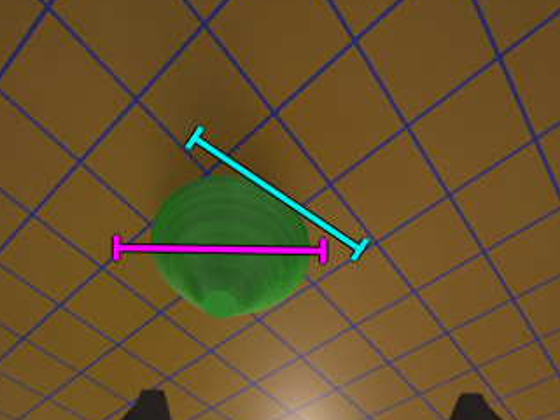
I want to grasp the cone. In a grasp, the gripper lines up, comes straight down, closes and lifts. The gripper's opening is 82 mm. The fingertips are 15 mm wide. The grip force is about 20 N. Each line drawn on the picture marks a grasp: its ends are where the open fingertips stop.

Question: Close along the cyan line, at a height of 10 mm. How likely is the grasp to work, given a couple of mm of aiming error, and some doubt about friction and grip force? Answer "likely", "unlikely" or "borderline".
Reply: unlikely
